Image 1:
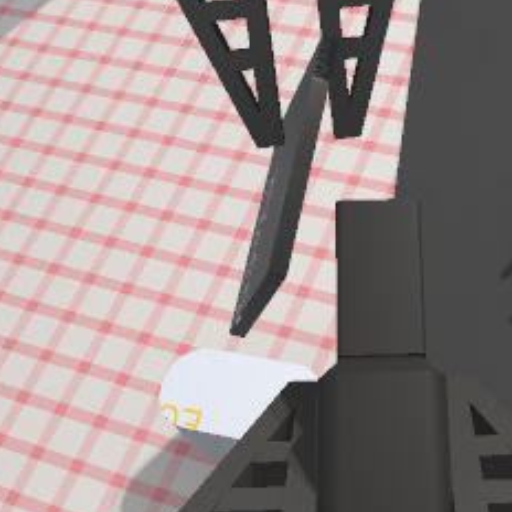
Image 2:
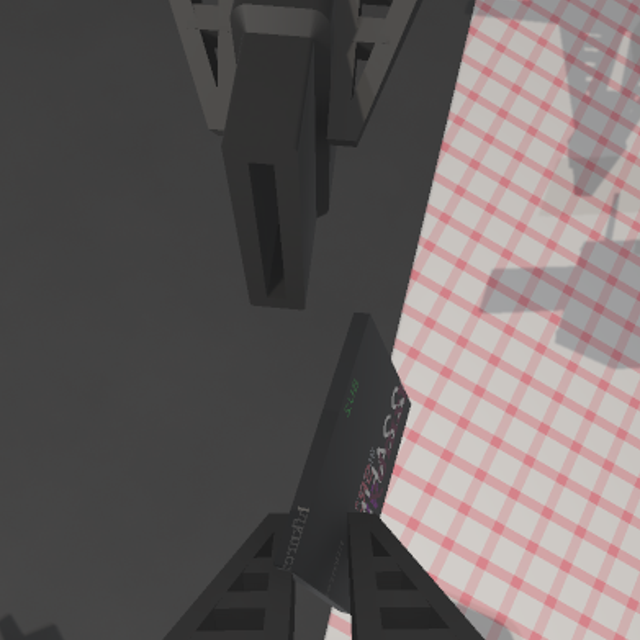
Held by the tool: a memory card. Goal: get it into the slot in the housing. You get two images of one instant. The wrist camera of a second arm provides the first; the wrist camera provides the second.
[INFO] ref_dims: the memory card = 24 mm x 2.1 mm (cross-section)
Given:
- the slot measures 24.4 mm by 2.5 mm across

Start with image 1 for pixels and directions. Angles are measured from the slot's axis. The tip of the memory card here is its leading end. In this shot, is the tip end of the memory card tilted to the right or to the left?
It's tilted to the left.
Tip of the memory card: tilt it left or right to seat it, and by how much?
Right by 11°
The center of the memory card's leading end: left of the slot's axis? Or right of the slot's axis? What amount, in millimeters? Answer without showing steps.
Left, 13.3 mm
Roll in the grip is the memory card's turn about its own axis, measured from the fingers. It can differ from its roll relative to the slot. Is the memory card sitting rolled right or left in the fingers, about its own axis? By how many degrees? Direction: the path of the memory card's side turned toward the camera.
Right, 19°
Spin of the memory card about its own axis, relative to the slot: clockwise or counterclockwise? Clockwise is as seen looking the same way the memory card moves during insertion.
Counterclockwise
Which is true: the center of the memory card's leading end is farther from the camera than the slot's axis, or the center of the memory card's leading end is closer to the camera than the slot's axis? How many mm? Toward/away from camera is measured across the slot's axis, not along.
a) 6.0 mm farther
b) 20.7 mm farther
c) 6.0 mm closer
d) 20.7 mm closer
b
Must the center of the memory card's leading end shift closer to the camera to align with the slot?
Yes
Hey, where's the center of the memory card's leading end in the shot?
[254, 309]
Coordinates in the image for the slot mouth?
[379, 268]
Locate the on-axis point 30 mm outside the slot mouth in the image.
[373, 20]
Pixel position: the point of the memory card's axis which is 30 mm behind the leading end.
[304, 97]
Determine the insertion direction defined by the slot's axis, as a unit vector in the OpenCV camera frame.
[0.03, 0.92, -0.40]
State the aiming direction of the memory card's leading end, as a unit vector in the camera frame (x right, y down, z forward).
[-0.15, 0.90, -0.40]
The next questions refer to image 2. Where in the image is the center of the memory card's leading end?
[386, 361]
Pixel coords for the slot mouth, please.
[269, 240]
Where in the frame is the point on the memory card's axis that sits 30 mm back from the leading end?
[322, 577]
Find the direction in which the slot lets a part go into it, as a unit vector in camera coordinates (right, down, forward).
[0.10, -0.93, 0.34]
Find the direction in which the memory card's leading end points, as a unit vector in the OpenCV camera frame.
[0.28, -0.90, 0.33]
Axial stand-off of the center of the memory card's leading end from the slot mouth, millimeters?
3.7 mm
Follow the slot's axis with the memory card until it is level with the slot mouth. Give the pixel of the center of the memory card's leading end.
[388, 337]
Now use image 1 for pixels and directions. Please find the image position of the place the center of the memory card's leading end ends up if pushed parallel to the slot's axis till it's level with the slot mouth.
[254, 338]
